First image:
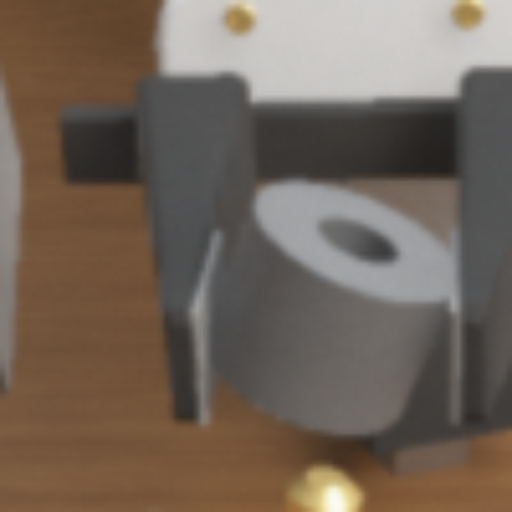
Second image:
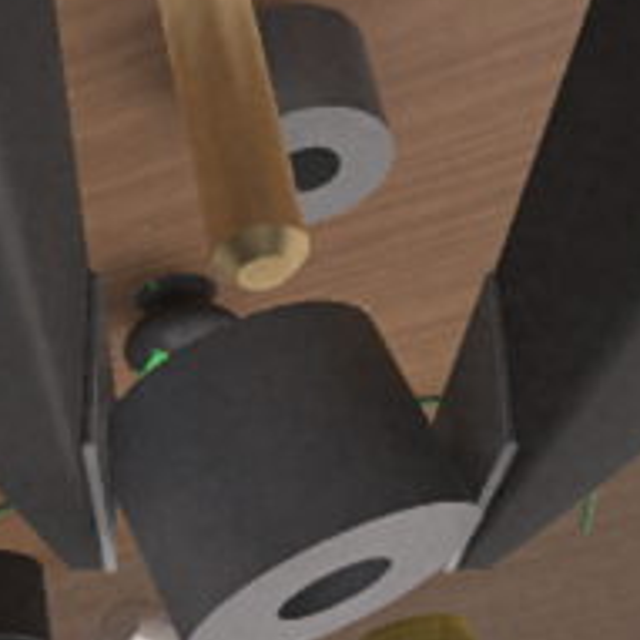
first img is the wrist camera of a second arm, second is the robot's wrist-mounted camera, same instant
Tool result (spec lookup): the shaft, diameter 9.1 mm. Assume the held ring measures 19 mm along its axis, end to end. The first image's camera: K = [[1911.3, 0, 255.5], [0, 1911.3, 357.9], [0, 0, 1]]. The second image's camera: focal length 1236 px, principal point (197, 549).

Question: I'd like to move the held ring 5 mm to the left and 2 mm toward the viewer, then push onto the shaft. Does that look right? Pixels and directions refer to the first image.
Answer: No. That move goes the wrong way. Tilt the held ring's back end 14° to the left, pivoting on its leading end. Shift the held ring 5 mm to the right and 2 mm toward the viewer. Then slide it straight on.
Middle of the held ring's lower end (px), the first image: (300, 371)
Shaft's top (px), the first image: (326, 478)
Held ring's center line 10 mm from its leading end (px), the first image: (330, 304)
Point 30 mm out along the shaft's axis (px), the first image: (359, 261)
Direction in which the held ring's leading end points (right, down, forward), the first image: [-0.35, 0.81, 0.47]
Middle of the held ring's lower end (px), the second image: (237, 396)
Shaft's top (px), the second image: (264, 273)
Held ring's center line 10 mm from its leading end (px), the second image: (286, 494)
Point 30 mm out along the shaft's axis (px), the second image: (332, 577)
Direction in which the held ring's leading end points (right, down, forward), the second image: [-0.40, -0.86, 0.33]
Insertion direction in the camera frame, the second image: [-0.17, -0.91, 0.37]
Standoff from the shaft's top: 13 mm
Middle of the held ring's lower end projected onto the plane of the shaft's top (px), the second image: (210, 267)
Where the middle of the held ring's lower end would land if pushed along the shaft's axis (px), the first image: (288, 464)
